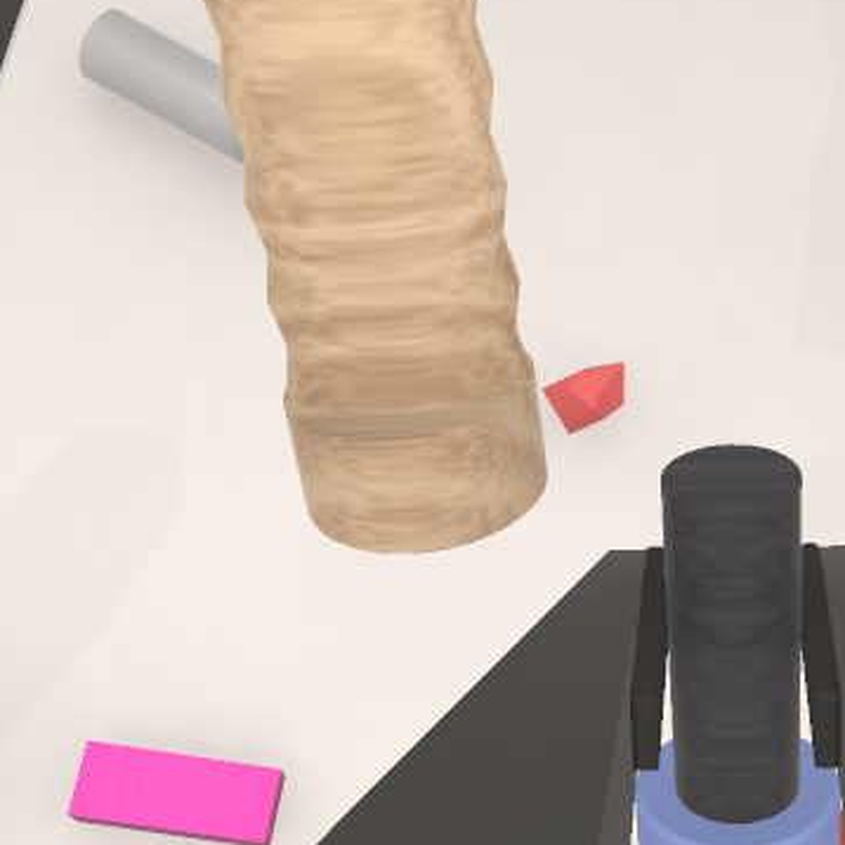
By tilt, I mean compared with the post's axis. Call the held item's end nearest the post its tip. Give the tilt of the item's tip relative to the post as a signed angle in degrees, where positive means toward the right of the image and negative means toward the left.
+2°
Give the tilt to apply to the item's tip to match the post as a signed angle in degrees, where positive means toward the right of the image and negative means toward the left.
-2°
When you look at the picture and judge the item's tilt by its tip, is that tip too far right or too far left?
The tip is too far right.
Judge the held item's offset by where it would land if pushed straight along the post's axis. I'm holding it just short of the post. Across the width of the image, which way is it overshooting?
To the left.
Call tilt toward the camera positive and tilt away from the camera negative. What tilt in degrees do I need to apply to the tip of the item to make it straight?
+2°
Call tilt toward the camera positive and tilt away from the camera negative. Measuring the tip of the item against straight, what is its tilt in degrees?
-2°
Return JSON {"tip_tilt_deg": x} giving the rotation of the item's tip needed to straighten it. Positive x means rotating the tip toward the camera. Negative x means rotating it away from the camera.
{"tip_tilt_deg": 2}
